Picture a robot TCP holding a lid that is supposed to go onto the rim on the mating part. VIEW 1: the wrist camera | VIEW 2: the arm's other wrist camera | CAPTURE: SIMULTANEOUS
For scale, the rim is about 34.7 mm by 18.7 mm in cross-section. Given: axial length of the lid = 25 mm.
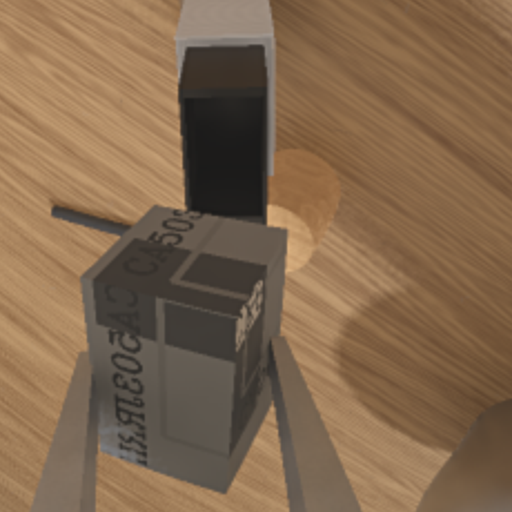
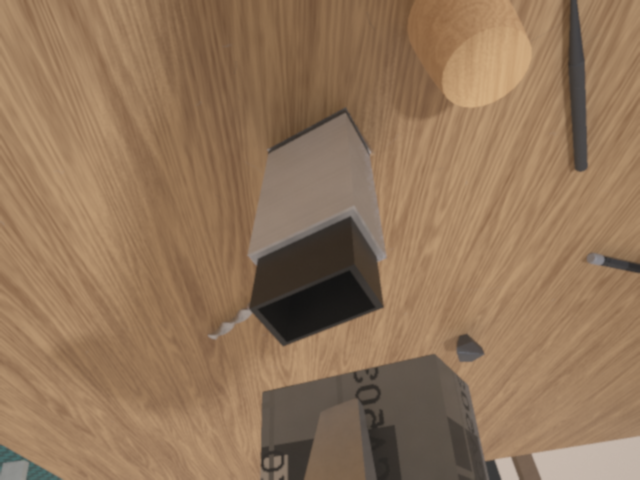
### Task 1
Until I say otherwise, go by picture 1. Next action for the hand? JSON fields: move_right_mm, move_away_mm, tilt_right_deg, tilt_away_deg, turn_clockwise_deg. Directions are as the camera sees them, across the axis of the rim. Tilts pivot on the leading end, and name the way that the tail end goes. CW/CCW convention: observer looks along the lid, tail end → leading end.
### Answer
{"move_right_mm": -0.3, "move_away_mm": -13.4, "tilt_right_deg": 19, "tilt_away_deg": 6, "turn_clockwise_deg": 0}

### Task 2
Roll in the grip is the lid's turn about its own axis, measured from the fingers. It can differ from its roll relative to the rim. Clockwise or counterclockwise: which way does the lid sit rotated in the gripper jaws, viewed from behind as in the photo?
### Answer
Clockwise

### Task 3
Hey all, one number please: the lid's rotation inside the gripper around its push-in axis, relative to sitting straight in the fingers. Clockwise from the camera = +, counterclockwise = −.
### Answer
3°

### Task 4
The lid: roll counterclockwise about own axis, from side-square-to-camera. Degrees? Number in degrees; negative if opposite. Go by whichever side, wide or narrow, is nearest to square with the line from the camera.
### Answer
25

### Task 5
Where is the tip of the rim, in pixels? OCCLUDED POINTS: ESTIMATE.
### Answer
(225, 160)

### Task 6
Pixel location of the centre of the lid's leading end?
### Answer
(218, 309)

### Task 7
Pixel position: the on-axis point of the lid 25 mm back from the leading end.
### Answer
(159, 395)

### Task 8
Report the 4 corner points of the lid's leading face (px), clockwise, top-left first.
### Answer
(154, 203), (288, 228), (273, 401), (161, 370)

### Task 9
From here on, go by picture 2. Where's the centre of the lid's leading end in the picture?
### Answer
(366, 387)

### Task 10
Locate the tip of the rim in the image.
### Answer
(316, 308)

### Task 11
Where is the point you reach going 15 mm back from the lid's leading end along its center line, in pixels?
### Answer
(373, 458)

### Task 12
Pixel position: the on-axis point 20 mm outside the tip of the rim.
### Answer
(315, 363)

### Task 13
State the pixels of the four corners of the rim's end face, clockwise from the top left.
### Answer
(248, 309), (354, 264), (384, 307), (282, 346)

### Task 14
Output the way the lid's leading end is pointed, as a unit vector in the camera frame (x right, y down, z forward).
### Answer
[-0.05, -0.83, 0.55]

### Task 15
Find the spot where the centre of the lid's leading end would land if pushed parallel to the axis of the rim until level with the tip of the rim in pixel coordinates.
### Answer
(358, 292)

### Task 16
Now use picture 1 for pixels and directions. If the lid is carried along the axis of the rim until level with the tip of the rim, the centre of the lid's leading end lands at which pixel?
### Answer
(224, 211)

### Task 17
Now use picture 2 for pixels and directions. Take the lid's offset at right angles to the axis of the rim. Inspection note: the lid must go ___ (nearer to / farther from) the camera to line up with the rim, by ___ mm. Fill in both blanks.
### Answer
Farther from, 6 mm

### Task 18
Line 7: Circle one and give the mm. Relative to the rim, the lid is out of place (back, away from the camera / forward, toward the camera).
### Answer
Forward, toward the camera, 6 mm
